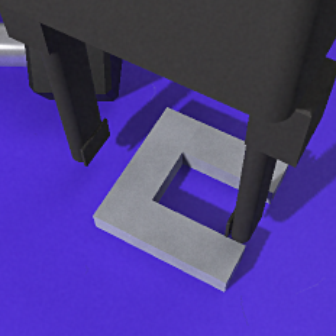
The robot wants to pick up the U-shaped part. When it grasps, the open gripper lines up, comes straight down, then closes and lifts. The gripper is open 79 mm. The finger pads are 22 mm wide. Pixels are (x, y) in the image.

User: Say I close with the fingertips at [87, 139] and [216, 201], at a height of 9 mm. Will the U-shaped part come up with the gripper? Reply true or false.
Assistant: true
